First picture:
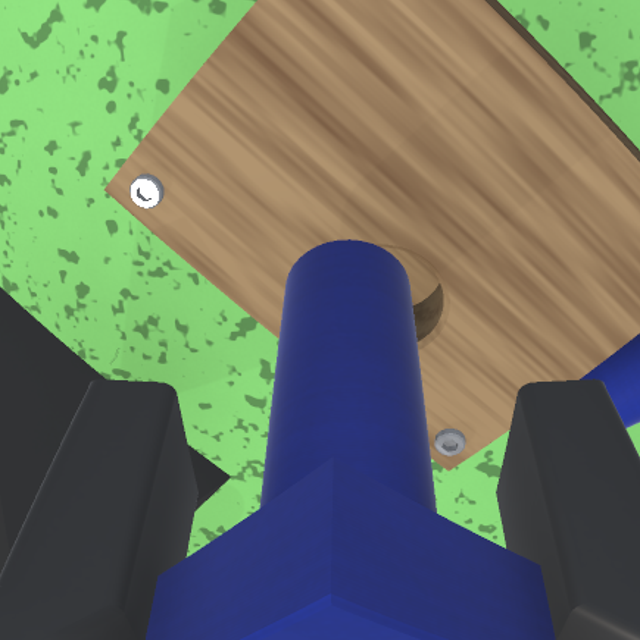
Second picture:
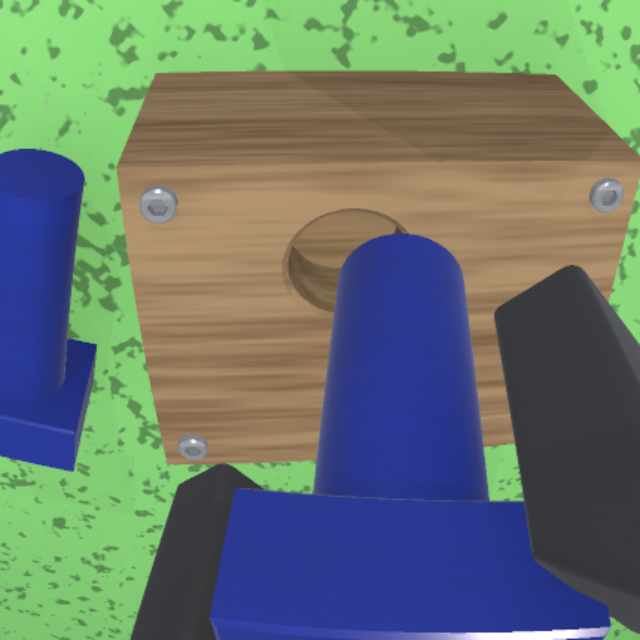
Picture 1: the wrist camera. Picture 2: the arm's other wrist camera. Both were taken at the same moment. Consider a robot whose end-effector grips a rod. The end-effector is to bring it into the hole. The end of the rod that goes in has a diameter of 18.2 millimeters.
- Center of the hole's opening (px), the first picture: x=383, y=303
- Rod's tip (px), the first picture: x=347, y=292
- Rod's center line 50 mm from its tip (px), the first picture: x=348, y=600
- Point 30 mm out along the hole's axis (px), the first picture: x=362, y=430
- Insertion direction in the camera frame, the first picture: [0.13, -0.38, 0.92]
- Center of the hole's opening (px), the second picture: x=350, y=268
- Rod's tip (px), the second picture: x=401, y=287
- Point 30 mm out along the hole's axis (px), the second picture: x=379, y=413
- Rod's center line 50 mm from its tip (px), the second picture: x=400, y=599
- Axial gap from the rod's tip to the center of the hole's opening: 5.2 mm
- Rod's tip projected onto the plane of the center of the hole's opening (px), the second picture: x=395, y=267
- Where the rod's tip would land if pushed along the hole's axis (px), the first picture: x=352, y=275
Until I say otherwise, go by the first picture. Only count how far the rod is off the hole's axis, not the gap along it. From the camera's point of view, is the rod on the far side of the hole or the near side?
The near side
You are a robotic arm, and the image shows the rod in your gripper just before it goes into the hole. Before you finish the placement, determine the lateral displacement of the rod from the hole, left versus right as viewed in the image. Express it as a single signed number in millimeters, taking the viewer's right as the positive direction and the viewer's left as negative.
-5.6 mm
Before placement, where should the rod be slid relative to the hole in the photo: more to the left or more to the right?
It should be slid more to the right.
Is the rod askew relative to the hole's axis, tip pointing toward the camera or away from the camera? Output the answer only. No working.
Toward
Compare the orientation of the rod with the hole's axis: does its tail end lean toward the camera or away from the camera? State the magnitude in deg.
Away, 5°
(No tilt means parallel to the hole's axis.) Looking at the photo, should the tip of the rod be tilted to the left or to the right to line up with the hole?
To the right.
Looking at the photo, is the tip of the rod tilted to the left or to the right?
To the left.
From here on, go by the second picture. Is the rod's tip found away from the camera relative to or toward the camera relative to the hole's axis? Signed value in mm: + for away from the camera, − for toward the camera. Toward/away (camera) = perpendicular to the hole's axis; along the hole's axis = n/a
+1.7
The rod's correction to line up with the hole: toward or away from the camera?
Toward
